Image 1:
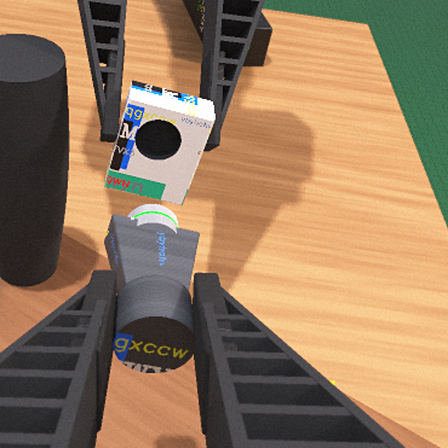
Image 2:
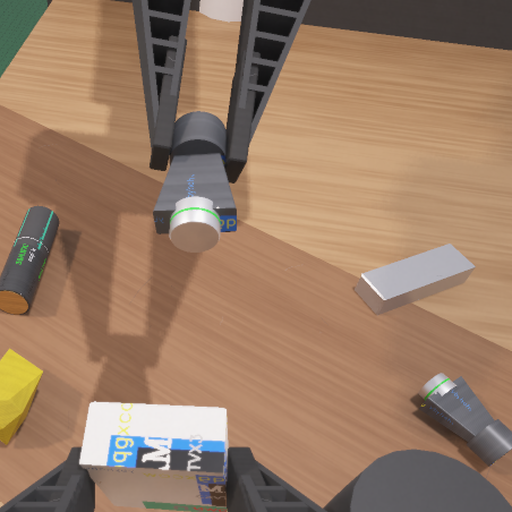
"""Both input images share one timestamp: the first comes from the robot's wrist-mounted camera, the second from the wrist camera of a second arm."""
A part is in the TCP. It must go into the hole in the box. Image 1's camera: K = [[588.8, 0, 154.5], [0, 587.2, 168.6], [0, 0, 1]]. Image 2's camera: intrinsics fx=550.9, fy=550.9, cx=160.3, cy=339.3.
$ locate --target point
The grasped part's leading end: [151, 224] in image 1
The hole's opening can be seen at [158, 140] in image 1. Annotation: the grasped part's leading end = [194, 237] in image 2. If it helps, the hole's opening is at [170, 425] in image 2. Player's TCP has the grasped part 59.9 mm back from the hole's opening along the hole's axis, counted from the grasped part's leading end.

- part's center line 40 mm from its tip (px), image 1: [154, 326]
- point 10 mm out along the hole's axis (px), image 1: [157, 153]
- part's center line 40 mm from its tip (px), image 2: [198, 146]
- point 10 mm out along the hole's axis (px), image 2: [173, 390]
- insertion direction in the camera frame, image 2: [-0.10, 0.87, -0.48]
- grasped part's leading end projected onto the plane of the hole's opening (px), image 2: [178, 419]
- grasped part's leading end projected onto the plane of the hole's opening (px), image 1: [155, 129]
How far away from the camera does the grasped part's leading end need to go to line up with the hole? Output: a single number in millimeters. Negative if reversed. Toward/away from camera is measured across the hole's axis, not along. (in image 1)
4.9
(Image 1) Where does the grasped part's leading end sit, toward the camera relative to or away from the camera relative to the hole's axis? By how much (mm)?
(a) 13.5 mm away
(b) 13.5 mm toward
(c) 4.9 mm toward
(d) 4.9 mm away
c
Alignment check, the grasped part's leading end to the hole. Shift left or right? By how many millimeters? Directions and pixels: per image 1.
right, 1.4 mm
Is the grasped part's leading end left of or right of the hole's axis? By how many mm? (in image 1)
left, 1.4 mm
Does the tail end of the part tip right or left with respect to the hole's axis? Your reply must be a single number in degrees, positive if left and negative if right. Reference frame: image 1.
-2
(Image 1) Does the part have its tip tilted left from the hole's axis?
yes
